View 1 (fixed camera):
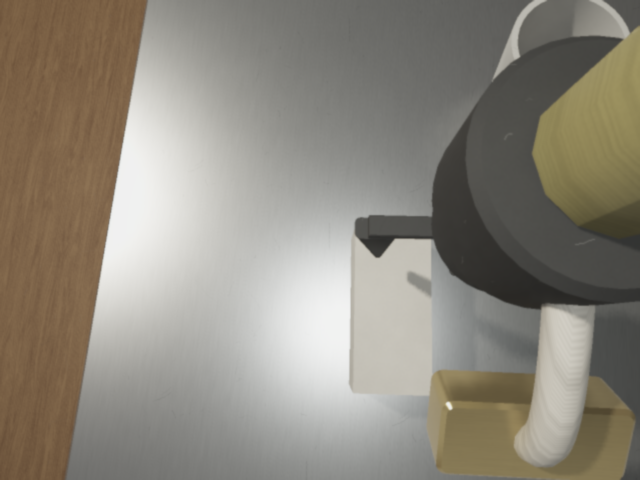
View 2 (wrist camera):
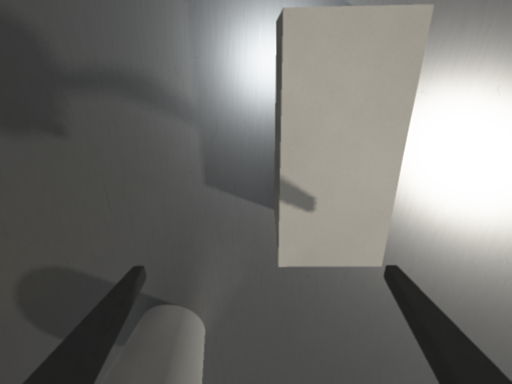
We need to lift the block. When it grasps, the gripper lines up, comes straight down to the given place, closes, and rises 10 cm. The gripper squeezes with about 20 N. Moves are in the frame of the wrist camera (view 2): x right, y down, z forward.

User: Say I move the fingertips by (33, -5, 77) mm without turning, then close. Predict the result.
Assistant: The fingers miss it, and close on air.

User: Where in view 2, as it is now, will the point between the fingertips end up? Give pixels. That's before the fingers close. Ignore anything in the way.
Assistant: (316, 228)

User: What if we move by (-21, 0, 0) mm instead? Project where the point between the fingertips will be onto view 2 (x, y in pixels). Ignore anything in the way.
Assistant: (199, 271)

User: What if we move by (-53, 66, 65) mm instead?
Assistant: (163, 360)

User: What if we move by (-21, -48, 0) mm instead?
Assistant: (199, 125)

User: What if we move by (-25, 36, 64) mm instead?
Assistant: (215, 307)

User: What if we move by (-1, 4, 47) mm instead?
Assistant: (259, 254)

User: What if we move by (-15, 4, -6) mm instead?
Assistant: (215, 290)

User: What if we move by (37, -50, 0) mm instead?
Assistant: (374, 120)
